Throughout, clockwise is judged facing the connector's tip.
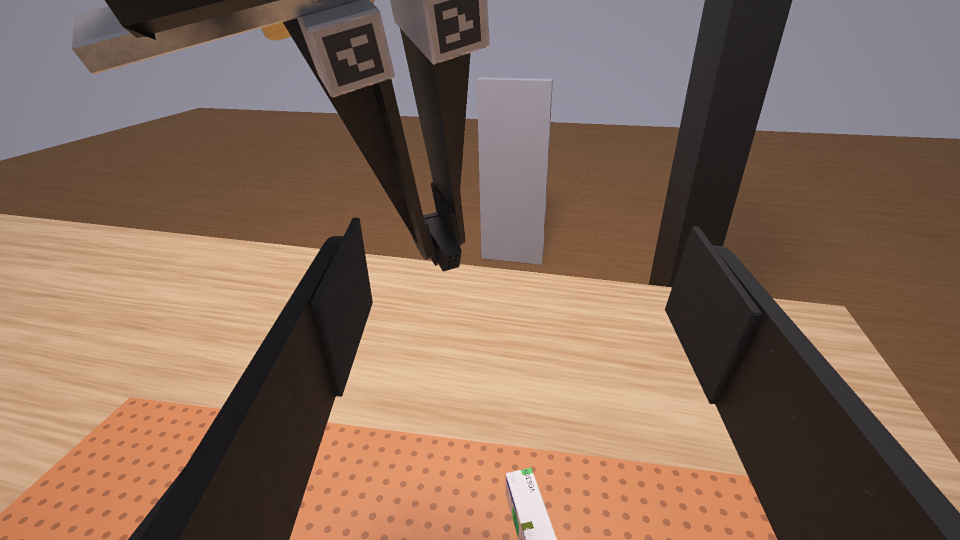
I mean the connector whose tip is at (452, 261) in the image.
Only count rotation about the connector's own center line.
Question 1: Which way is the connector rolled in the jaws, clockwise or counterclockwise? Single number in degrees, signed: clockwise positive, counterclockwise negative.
13

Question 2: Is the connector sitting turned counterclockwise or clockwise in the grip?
Clockwise

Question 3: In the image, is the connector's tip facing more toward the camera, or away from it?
Toward
